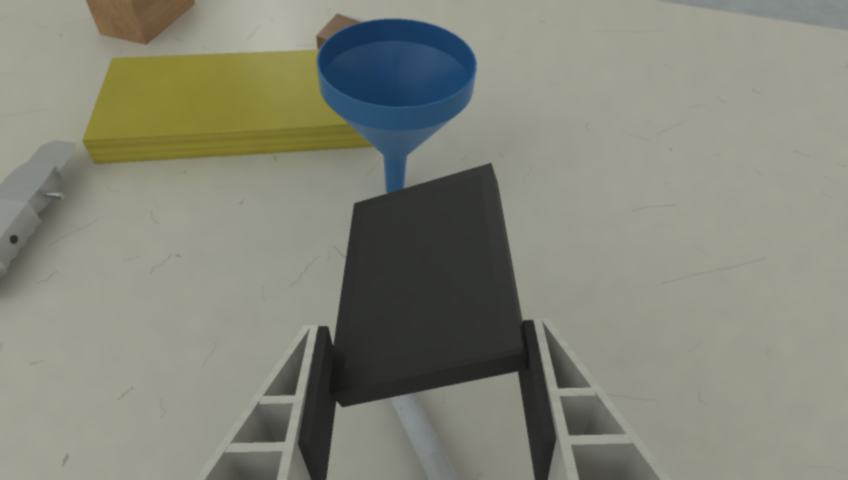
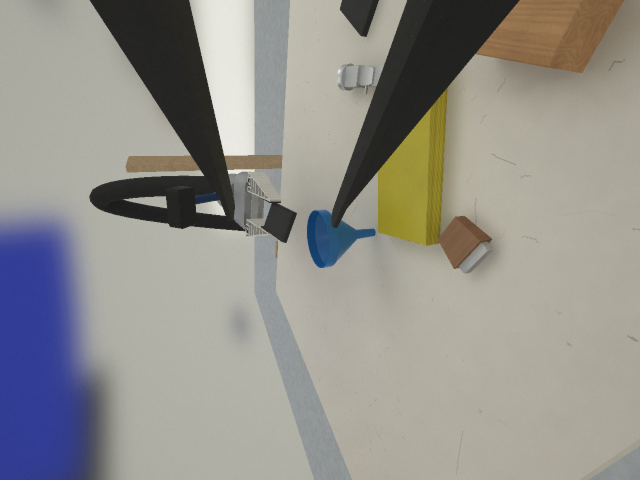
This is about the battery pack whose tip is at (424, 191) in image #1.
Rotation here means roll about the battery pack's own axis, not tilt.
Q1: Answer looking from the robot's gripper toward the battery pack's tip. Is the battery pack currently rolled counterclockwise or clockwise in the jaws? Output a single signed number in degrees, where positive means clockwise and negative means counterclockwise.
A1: -17
